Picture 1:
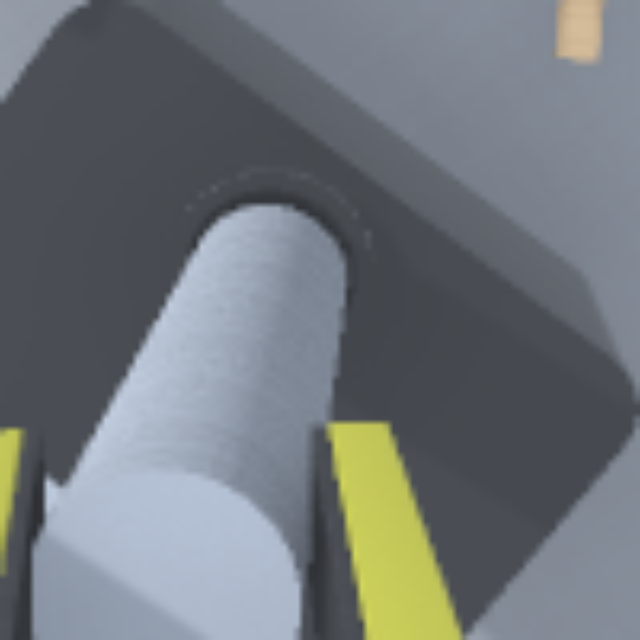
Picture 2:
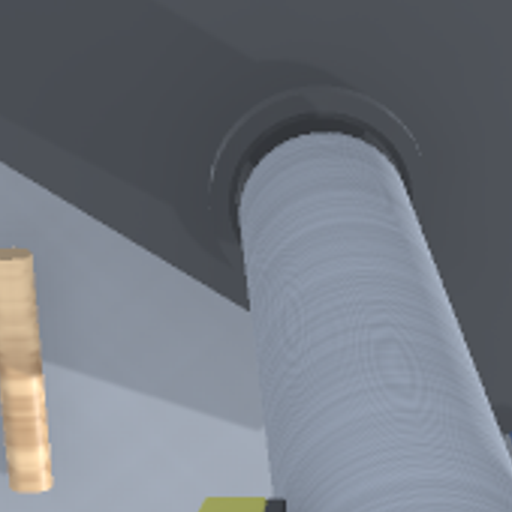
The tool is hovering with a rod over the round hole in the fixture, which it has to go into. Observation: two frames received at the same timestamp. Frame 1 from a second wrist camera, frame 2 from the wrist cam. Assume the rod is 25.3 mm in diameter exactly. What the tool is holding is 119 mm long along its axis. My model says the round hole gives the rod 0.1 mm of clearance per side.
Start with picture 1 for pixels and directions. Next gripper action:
It's lined up and straight, so guide it straight in.
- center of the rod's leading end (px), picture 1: (268, 281)
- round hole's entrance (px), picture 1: (271, 273)
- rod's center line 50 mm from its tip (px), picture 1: (237, 374)
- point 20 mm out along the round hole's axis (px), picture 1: (260, 305)
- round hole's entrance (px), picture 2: (321, 203)
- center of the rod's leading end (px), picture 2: (324, 215)
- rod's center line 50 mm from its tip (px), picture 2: (359, 354)
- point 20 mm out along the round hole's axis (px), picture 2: (333, 249)
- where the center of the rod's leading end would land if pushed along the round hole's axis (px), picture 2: (321, 203)
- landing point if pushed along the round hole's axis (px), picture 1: (271, 273)
